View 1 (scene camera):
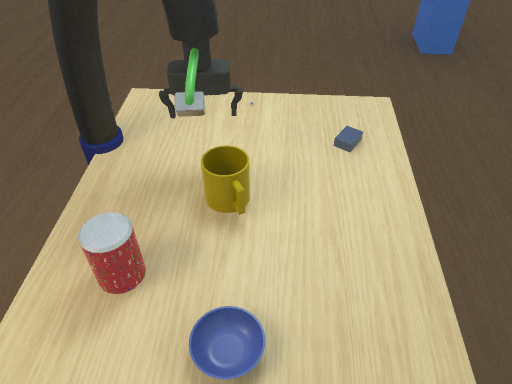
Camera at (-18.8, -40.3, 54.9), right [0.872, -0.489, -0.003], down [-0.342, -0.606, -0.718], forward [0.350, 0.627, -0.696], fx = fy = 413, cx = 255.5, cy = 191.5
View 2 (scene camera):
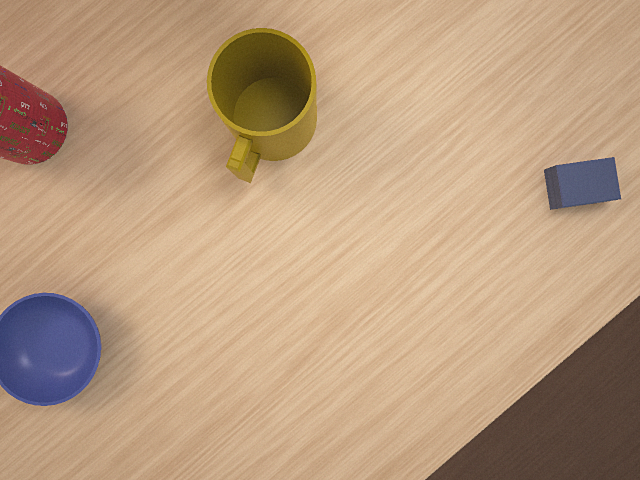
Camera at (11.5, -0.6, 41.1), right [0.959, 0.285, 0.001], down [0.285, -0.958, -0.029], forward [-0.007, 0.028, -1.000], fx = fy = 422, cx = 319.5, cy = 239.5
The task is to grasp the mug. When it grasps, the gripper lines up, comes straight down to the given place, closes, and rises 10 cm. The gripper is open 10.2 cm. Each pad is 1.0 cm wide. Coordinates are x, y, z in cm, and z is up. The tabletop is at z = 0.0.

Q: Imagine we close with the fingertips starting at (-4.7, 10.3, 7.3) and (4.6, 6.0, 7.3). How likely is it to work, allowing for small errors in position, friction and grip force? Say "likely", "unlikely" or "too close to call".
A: too close to call
